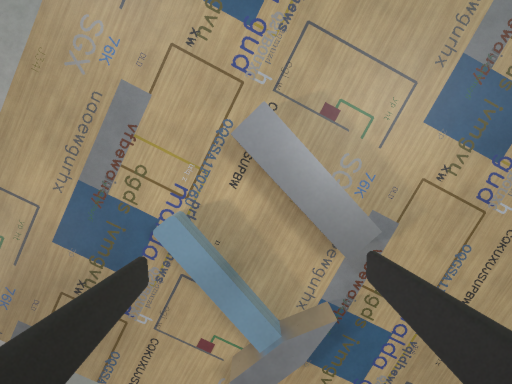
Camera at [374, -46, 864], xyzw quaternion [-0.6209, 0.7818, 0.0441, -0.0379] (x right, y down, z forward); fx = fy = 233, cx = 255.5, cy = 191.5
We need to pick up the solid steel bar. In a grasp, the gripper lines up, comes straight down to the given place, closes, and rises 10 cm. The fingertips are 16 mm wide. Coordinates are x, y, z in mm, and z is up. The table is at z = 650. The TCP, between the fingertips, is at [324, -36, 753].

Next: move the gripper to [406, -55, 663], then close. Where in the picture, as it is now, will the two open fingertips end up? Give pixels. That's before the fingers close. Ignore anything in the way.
[191, 127] and [320, 124]

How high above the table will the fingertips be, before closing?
13 mm

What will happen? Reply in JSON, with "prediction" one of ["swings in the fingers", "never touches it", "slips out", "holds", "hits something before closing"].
{"prediction": "slips out"}
